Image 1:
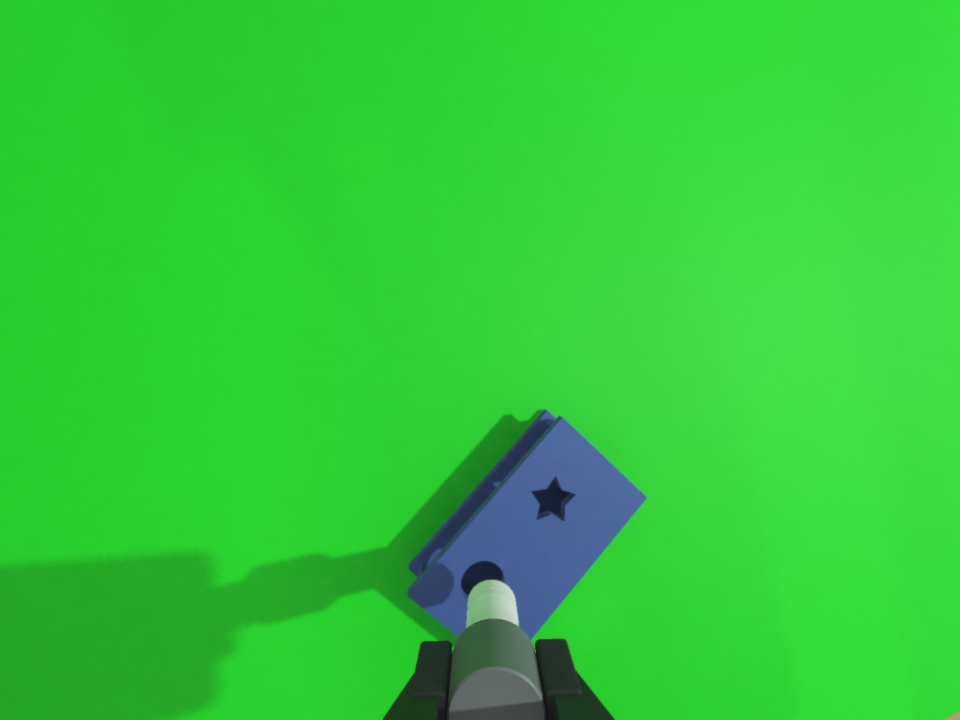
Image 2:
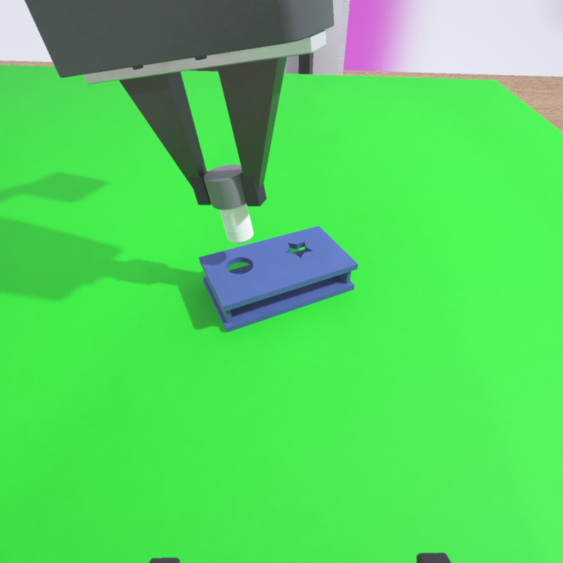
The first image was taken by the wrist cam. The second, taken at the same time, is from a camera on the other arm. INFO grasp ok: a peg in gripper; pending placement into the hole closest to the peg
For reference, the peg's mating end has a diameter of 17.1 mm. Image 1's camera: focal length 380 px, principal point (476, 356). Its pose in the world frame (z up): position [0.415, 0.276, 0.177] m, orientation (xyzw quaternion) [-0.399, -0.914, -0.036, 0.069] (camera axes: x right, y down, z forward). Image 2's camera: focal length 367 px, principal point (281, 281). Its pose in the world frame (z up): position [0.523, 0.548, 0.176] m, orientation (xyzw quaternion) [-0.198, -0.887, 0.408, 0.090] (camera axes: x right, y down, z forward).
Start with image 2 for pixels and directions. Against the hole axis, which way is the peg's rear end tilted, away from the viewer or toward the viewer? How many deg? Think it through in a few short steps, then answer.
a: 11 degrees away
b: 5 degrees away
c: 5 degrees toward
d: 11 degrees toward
If it were straight, the peg would be seen about 56° from end-on
It's seen about 61° from end-on
Its rear end leans 61 - 56 = 5° away from the viewer, so its tip points toward the viewer
So: b
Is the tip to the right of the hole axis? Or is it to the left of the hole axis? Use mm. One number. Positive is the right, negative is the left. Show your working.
Tip at (241, 238), hole at (239, 265)
Gap along the axis ≈ 18.6 mm
Pushed straight in, it lands at (243, 261)
Its miss has a component of 3.7 px to the right
Scale that way ≈ 1.49 px/mm
Offset = 3.7 / 1.49 = 2.5 mm
So: 2.5
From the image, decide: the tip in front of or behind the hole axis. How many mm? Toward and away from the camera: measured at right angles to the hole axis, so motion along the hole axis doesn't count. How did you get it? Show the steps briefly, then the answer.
Image 2: tip at (241, 238), hole at (239, 265)
Image 1: tip at (491, 600), hole at (482, 583)
Let g be the gap along the axis, d the offset away from image 2's camera, and s the offset to the right in image 2
s ≈ 2.5 mm
In image 2 it looks 17.5 mm out along the axis: 0.79 g + 0.61 d = 17.5
In image 1 it looks 5.9 mm out along the axis: 0.54 g - 0.81 d - 0.21 s = 5.9
Solving: g = 18.7 mm, d = 4.5 mm
So: behind, 4.5 mm
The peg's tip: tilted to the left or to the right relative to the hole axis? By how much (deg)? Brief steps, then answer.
Tip at (241, 238)
30 mm back along its center line: (230, 195)
If it were straight, that would be at (237, 196)
The difference has a component of 7.3 px to the left
At about 1.69 px/mm, that's 7.3 / 1.69 = 4.3 mm
Its rear end leans asin(4.3 / 30) = 8° that way, so its tip points to the right
So: right, 8 degrees
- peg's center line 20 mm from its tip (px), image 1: (493, 642)
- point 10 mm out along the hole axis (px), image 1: (487, 598)
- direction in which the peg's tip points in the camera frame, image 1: [0.01, -0.01, 1.00]
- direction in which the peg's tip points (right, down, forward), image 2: [0.15, 0.79, 0.59]
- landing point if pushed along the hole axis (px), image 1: (482, 570)
